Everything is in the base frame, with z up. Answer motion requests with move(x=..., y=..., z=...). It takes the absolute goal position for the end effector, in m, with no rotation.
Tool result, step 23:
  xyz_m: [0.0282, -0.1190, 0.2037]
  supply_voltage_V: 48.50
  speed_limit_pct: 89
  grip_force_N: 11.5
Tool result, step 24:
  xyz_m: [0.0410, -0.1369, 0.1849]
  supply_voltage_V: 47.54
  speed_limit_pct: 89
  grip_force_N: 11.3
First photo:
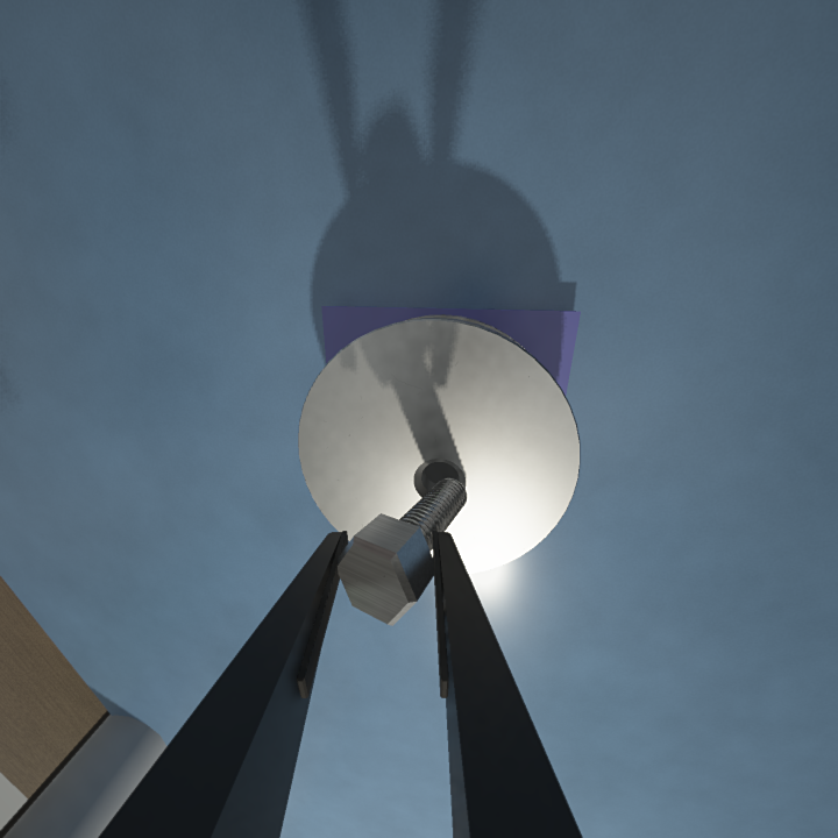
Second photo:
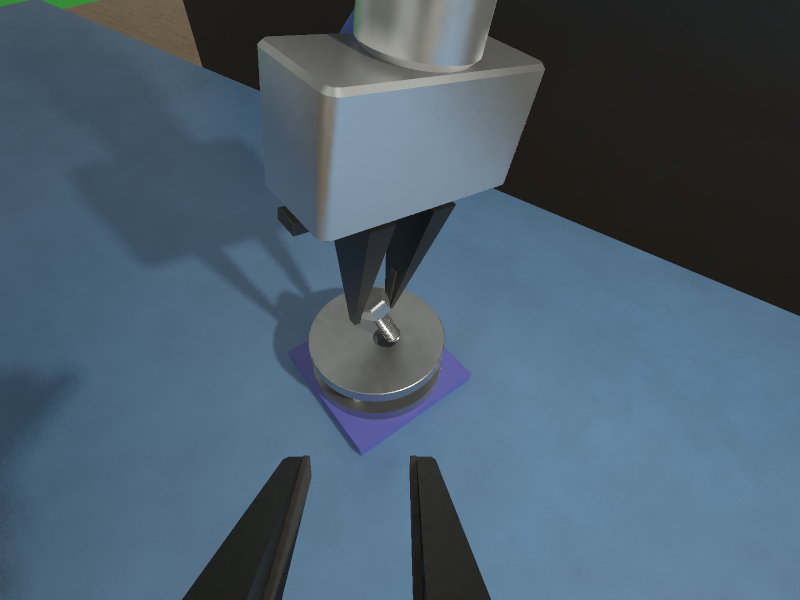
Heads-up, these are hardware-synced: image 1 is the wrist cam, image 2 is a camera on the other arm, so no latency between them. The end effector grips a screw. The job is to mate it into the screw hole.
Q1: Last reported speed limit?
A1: 89%

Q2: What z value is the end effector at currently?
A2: 0.1849 m

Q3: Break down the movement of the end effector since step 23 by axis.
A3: [0.0128, -0.0179, -0.0188]

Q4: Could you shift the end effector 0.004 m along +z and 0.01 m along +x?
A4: move(x=0.0510, y=-0.1369, z=0.1889)

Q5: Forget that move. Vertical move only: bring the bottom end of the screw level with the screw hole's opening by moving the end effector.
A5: move(x=0.0410, y=-0.1369, z=0.1833)
